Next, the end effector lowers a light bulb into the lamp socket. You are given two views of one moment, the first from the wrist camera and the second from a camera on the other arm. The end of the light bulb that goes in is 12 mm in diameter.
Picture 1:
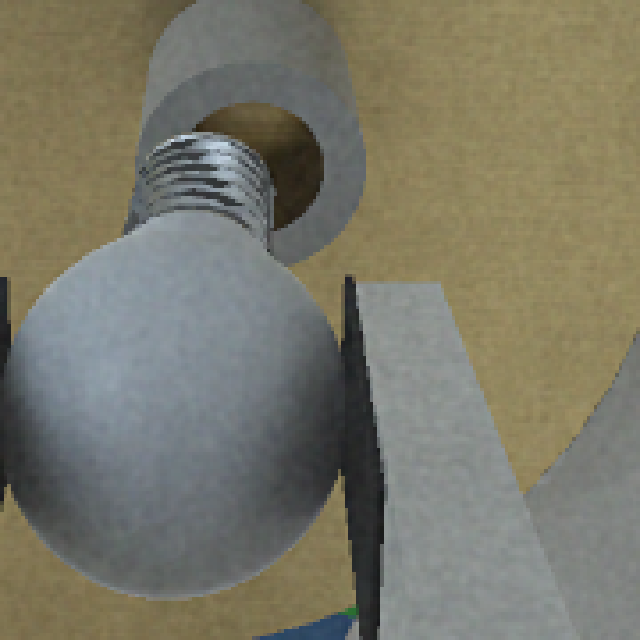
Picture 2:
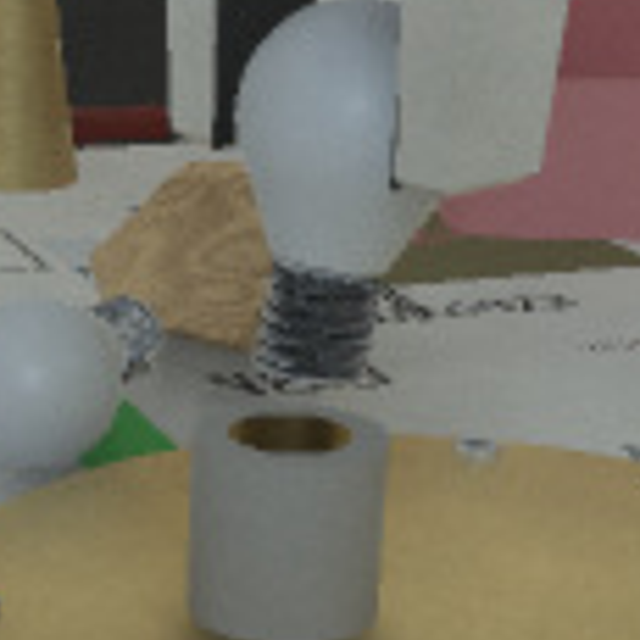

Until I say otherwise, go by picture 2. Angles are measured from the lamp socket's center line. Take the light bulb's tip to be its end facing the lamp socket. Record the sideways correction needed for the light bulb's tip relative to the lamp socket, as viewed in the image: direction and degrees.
Right, 7°
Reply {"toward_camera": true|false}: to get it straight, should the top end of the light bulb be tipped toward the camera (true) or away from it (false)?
{"toward_camera": true}
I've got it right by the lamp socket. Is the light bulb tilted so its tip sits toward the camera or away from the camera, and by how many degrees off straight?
Tip toward the camera, 3°
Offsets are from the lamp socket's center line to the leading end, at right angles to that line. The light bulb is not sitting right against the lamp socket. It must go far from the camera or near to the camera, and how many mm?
Far from the camera, by 4.4 mm.
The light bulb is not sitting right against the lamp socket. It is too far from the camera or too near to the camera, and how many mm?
Too near to the camera, by 4.4 mm.
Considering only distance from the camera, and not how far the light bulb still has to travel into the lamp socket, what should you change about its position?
Move it farther from the camera
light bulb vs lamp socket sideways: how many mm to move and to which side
1.4 mm, left
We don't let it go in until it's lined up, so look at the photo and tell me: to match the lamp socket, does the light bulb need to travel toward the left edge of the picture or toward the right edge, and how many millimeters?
Toward the left edge, 1.4 mm
